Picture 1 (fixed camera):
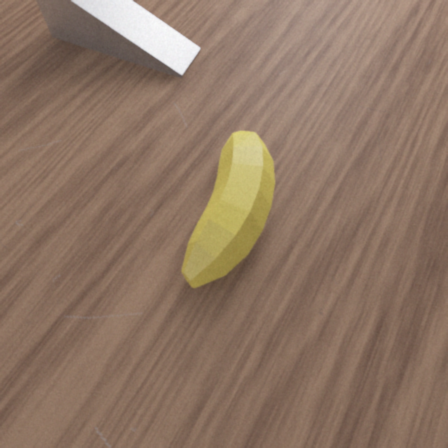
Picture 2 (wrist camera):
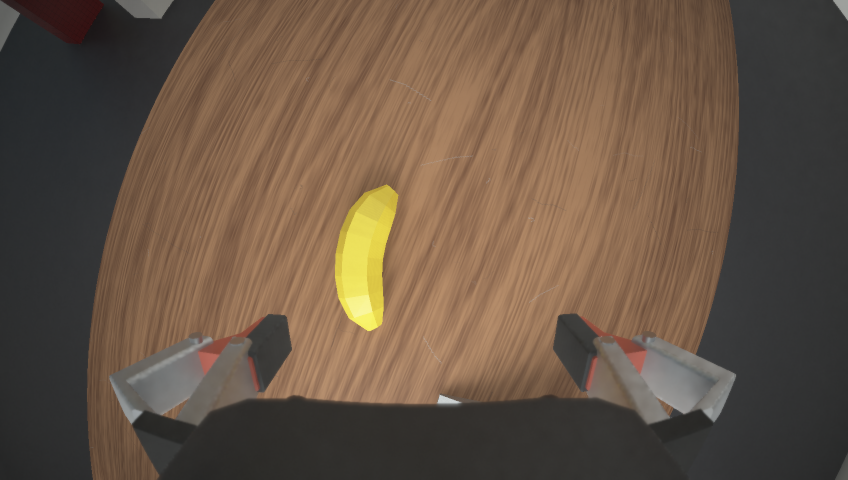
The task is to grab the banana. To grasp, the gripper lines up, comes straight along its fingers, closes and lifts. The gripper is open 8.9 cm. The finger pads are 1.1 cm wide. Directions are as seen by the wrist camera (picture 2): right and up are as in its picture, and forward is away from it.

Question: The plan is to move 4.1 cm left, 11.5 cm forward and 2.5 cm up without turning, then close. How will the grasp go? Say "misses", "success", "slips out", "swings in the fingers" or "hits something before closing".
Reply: success

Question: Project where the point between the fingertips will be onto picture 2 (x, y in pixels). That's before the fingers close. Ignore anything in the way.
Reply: (360, 249)

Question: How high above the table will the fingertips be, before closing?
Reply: 0.5 cm

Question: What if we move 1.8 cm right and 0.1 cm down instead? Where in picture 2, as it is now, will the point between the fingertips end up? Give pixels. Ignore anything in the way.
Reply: (477, 339)

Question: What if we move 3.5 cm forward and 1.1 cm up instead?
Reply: (422, 289)

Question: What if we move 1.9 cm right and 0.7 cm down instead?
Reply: (481, 357)

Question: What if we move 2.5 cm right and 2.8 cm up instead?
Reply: (502, 249)

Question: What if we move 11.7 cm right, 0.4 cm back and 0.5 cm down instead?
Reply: (710, 329)

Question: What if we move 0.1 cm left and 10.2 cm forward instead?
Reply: (422, 291)

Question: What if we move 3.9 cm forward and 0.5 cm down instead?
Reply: (422, 324)

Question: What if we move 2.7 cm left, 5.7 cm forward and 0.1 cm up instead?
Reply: (366, 302)
